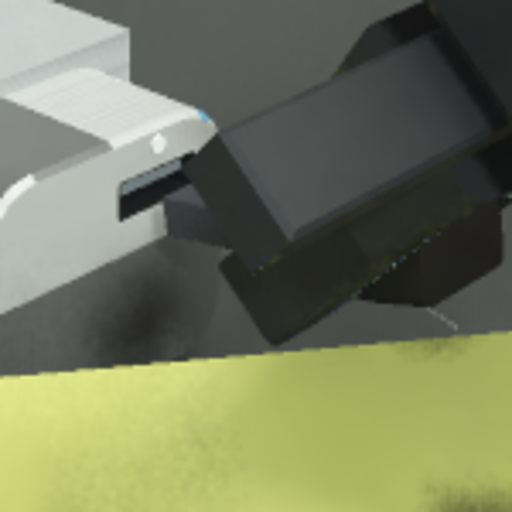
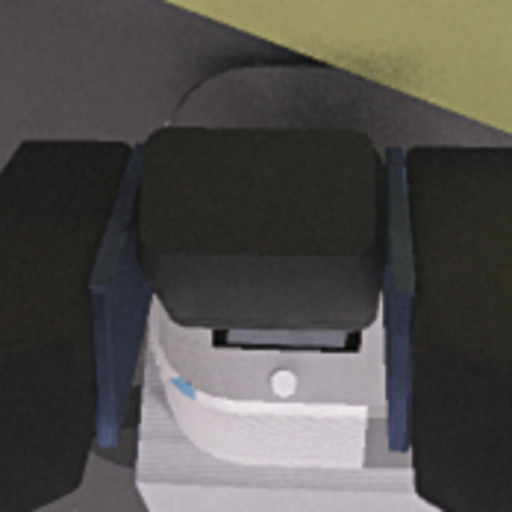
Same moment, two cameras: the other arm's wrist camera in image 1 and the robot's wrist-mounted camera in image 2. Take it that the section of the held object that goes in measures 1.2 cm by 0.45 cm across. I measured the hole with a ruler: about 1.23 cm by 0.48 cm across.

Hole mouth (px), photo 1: x=156, y=185
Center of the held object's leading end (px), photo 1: x=200, y=197
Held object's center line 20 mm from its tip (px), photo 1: x=339, y=226
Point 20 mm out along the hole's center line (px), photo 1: x=292, y=243
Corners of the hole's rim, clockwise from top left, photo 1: x=117, y=184, x=194, y=149, x=194, y=187, x=118, y=222
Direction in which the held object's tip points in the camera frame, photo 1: [-0.71, -0.15, 0.69]
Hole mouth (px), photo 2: x=287, y=323
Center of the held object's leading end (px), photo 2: x=279, y=302
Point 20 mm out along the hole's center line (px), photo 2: x=280, y=229
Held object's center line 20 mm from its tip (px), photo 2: x=268, y=249
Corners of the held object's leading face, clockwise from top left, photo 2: x=203, y=273, x=356, y=276, x=355, y=332, x=201, y=329
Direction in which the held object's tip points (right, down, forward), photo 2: [0.01, 0.32, 0.95]
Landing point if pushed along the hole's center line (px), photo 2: x=281, y=329
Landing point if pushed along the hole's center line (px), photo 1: x=159, y=180
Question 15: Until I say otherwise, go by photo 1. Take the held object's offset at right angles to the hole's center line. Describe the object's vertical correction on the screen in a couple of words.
Move it down
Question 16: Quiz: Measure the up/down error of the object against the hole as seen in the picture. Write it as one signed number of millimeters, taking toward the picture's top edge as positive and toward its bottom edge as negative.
+0.7 mm
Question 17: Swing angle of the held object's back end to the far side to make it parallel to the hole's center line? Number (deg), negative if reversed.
6
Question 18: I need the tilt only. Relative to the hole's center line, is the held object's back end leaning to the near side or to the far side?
Near side
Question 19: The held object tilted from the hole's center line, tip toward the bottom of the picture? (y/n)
Yes
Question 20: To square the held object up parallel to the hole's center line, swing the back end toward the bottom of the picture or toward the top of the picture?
Down
